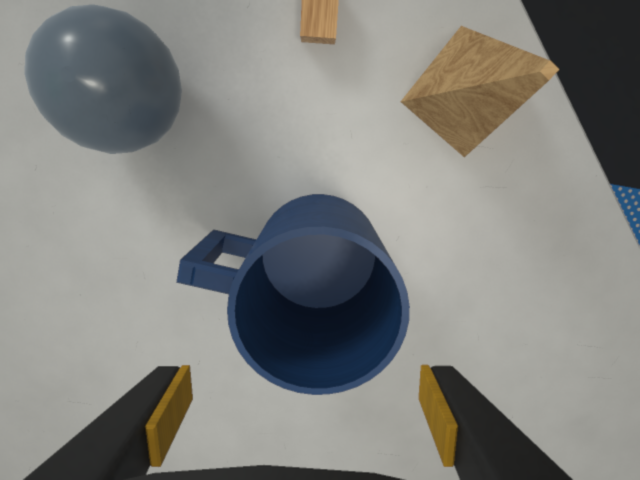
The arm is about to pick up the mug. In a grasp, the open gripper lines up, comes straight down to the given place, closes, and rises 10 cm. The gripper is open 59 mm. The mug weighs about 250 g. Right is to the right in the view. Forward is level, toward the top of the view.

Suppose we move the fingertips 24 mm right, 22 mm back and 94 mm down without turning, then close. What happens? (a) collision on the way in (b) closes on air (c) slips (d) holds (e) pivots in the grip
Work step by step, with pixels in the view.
Open fingertips: (300, 308) and (418, 308)
Their height above the table: 79 mm
Way in: clear.
The fingers overlap it by 18 mm from their tips.
Width at the pads: 4 mm
Once gripped, the pads press on it head-on.
Weight: about 250 g
Center of mass: (308, 272), 45 mm horizontally from the middle of where it's gripped
The pads can hold that.
Answer: d

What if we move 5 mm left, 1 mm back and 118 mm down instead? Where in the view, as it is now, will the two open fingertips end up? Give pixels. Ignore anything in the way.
(250, 254) and (358, 254)

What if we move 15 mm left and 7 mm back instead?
(138, 404) and (361, 404)

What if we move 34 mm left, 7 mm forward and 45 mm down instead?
(134, 292) and (297, 291)

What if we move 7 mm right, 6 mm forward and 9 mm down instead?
(223, 342) and (436, 342)
